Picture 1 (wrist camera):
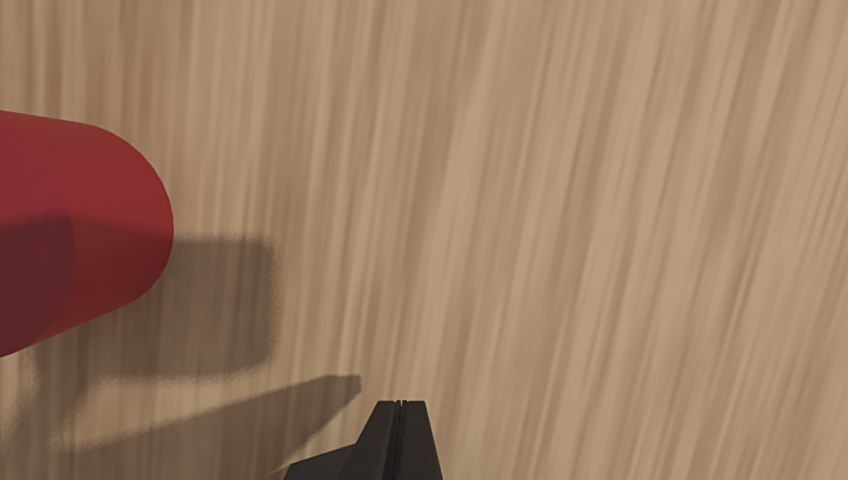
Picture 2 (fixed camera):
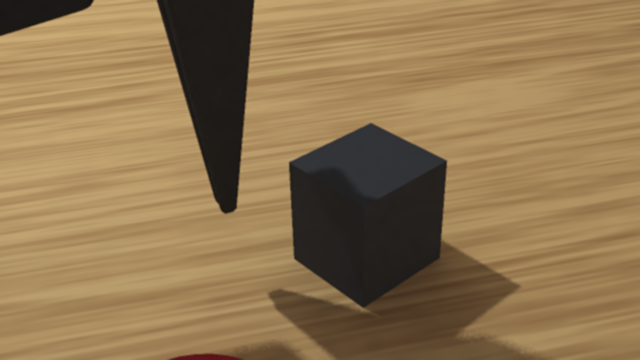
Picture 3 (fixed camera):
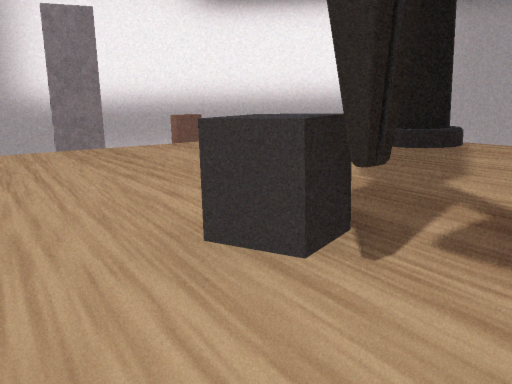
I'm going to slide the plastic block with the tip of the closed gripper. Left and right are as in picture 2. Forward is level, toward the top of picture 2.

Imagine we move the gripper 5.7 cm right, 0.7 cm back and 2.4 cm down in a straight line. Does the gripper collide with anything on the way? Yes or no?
Yes
